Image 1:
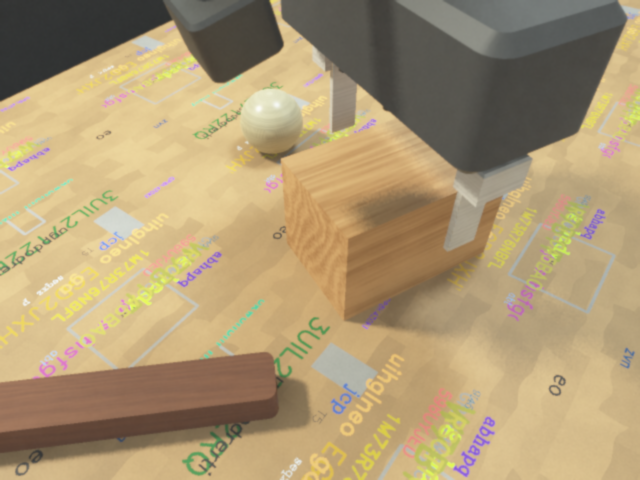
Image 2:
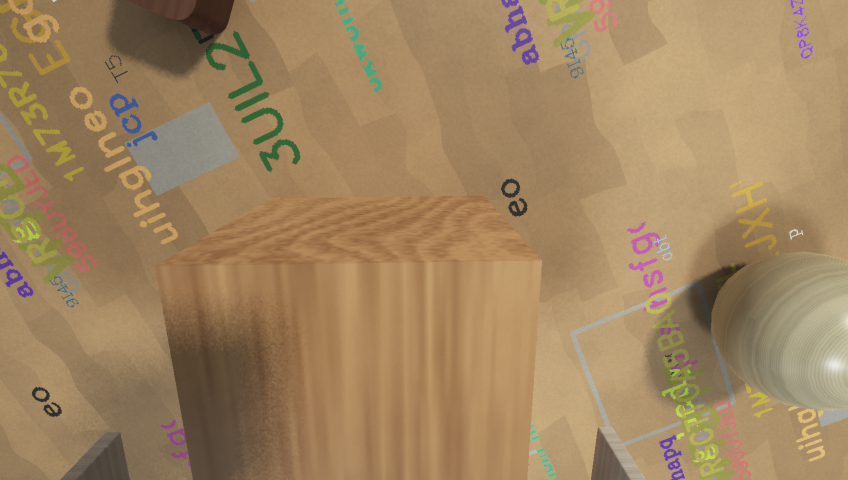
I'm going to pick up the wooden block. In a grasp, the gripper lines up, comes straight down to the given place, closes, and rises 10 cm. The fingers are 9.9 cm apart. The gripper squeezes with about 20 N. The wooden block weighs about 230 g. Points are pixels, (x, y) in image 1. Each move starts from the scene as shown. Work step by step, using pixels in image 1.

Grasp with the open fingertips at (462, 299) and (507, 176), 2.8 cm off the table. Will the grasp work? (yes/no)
Way in: clear.
The fingers overlap it by 3.5 cm from their tips.
They meet a corner or a slope.
That's too steep for friction to hold.
Answer: no

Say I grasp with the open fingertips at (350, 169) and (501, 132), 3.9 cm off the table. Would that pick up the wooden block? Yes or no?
Way in: a finger hits the wooden block at (353, 144).
Answer: No
